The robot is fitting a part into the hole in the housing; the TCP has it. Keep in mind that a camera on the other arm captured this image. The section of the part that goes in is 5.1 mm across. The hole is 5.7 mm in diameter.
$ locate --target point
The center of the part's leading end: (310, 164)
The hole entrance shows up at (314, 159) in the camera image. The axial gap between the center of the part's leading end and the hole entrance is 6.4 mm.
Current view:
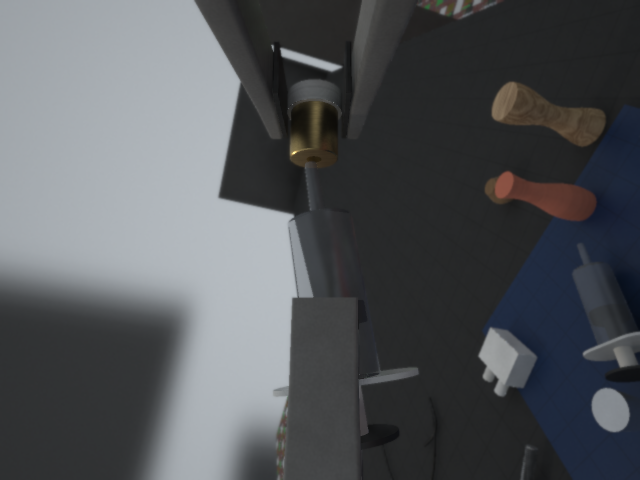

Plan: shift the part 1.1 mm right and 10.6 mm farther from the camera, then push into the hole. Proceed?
No. Swing the part's tail end 9° left and 4° farther from the camera, pivoting on its tip. Then make that move, and slide it straight in.
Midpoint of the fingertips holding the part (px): (329, 301)
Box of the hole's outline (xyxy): [306, 156, 321, 162]
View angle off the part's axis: 63°
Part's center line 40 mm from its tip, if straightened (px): (308, 281)
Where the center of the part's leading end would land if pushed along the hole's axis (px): (311, 146)
